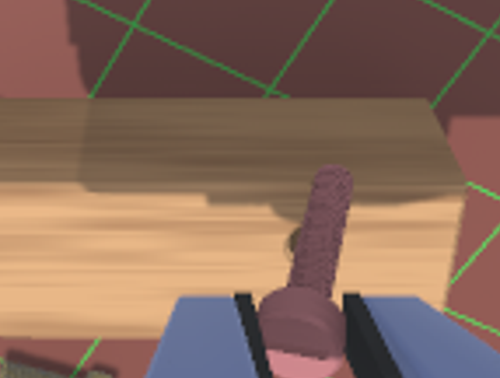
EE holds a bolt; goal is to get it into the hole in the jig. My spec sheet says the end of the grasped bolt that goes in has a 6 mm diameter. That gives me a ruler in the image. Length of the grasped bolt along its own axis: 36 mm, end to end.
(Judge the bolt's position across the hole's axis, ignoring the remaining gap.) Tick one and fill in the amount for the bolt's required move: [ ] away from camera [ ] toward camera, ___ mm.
Away from camera, 13.2 mm
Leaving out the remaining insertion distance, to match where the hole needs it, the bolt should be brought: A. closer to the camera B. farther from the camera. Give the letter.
B
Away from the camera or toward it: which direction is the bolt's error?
Toward the camera.
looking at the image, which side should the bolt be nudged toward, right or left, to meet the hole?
left
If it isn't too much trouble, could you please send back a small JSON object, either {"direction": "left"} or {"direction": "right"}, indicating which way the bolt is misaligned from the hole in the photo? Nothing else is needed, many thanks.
{"direction": "right"}
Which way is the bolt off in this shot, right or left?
It's off to the right.
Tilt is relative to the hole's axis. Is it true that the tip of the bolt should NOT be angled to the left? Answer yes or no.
no
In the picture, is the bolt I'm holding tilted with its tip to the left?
No
